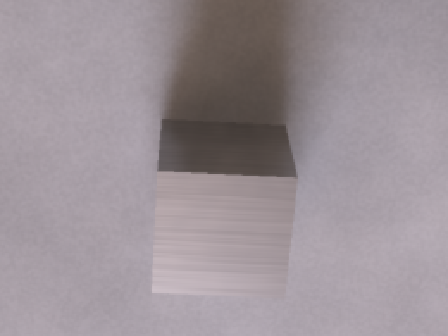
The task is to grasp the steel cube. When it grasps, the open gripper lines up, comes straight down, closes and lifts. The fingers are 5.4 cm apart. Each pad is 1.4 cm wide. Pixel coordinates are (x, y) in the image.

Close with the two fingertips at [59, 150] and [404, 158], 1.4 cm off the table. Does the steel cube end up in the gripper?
Yes.
